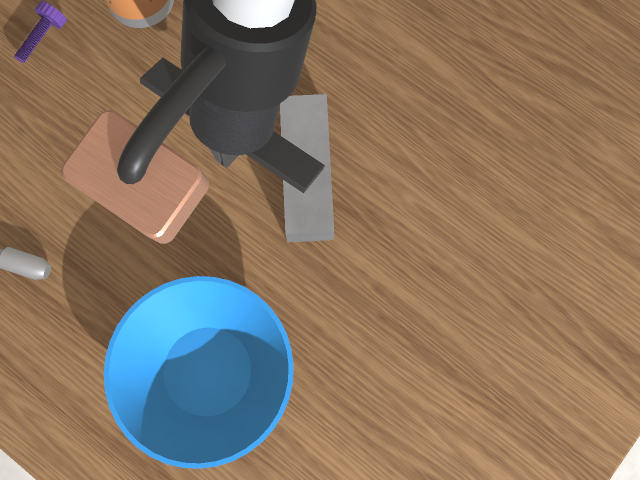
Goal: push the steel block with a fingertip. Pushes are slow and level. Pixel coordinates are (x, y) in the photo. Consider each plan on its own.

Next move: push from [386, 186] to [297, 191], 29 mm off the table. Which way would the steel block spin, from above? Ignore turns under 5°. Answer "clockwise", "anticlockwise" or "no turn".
clockwise

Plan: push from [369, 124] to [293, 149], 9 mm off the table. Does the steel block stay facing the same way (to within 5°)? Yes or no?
No

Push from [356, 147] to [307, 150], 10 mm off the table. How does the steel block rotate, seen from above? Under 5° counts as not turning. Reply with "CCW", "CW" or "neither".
CCW

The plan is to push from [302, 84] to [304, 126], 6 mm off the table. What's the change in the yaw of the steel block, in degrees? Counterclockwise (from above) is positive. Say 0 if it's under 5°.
0

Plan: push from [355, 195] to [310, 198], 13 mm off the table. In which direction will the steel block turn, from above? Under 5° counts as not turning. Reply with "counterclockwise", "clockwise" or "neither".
clockwise

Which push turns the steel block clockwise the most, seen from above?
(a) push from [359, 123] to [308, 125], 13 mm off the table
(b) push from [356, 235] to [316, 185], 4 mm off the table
(b)
